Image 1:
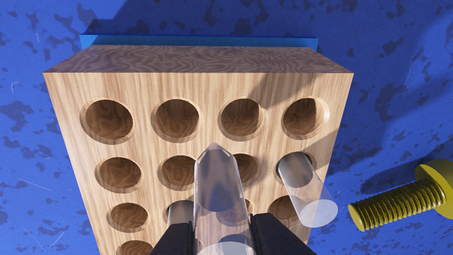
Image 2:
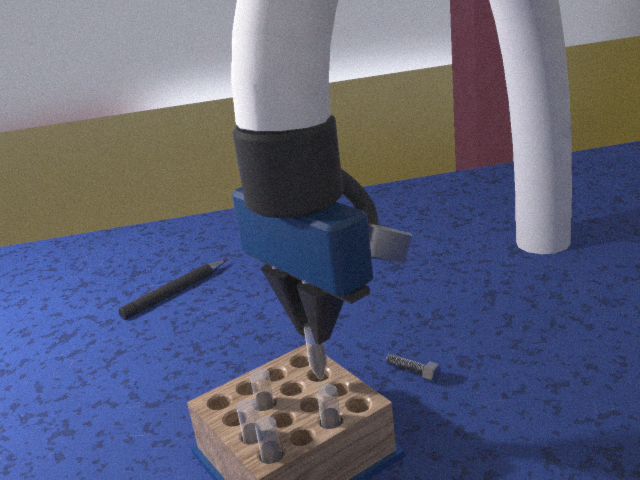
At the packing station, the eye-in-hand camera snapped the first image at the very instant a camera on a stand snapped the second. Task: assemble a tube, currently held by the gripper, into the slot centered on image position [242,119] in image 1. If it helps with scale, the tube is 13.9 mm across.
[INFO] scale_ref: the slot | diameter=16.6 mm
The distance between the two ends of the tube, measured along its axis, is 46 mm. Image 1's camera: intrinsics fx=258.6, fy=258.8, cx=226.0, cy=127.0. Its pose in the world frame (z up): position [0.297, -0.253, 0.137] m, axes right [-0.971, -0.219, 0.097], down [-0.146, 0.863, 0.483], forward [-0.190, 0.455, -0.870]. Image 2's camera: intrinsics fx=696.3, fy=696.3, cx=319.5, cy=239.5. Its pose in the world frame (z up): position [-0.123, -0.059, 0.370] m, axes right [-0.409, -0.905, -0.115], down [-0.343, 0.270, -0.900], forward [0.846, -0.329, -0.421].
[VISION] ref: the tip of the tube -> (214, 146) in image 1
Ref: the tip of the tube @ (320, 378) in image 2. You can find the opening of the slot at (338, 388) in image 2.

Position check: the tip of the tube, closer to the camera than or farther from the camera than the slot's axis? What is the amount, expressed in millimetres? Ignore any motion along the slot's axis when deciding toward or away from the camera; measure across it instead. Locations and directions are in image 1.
5 mm farther
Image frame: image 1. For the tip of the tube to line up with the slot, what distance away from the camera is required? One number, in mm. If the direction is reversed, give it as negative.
-5
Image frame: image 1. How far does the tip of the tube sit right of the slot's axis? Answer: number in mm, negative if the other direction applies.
-13
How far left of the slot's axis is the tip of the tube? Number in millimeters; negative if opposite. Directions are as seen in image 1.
13
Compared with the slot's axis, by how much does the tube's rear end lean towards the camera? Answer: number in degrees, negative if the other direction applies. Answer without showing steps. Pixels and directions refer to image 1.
0
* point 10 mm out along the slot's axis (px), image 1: (247, 133)
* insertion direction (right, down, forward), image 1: [-0.10, -0.48, 0.87]
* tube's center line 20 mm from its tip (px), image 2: (317, 355)
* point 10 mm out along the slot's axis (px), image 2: (336, 377)
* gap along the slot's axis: 7 mm
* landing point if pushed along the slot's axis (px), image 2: (321, 385)
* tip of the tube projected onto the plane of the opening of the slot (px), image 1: (213, 136)
